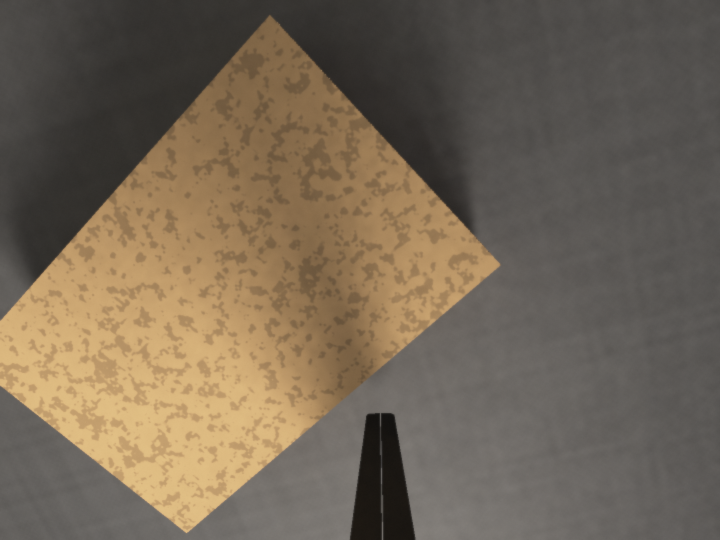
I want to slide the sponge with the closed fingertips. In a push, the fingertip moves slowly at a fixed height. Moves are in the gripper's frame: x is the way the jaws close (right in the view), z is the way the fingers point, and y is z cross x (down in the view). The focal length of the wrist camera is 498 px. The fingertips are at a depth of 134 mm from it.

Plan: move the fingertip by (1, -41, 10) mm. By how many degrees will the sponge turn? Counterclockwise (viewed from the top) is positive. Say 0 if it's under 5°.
17

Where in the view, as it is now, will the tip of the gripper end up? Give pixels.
(381, 272)

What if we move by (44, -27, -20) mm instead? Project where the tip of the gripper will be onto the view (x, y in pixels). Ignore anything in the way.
(597, 402)

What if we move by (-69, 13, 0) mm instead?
(140, 457)

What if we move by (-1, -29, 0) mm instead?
(375, 337)

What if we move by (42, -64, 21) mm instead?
(552, 165)
